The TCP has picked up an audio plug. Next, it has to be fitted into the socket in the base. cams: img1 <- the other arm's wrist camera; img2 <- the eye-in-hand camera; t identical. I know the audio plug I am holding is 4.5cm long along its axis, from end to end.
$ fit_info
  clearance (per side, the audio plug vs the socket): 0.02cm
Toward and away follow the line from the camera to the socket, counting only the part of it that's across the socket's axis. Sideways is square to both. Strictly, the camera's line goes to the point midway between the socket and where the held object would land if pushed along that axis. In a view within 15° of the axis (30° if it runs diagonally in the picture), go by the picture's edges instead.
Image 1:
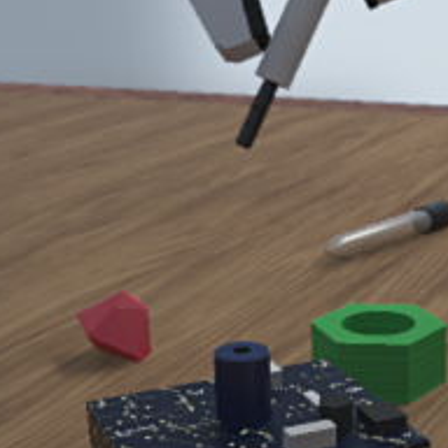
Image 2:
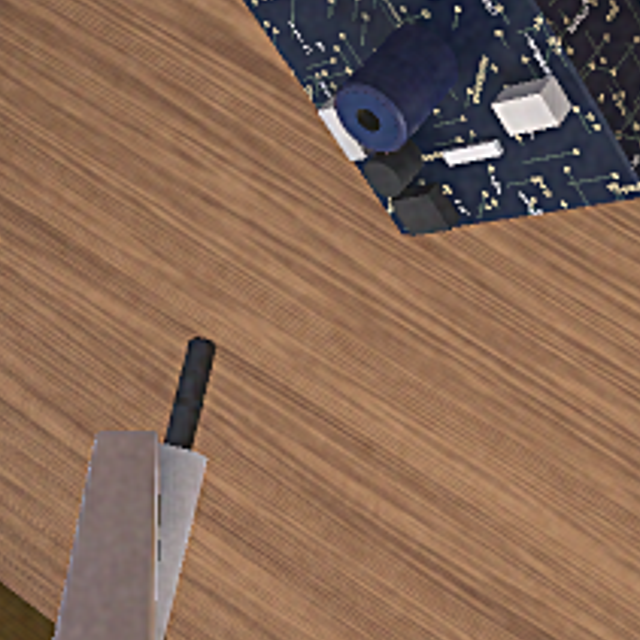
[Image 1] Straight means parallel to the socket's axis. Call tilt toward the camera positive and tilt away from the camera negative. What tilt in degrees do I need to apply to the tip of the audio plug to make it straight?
-12°
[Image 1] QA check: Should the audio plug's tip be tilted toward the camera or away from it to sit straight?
The tip should be tilted 12° away from the camera.
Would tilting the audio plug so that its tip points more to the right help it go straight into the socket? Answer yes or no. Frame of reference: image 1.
yes
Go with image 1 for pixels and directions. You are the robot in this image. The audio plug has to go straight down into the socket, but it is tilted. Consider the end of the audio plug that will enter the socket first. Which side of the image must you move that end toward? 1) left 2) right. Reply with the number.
2
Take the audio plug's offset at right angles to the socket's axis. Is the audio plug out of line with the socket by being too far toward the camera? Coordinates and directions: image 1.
No
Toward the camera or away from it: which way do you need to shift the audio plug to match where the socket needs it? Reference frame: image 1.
Toward
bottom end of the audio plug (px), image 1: (242, 147)
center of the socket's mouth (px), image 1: (241, 350)
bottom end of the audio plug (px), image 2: (203, 340)
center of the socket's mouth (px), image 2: (368, 119)
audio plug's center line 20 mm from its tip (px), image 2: (164, 500)
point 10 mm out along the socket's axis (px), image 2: (328, 163)
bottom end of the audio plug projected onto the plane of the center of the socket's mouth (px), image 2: (387, 133)
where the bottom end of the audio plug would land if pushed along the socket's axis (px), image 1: (251, 345)
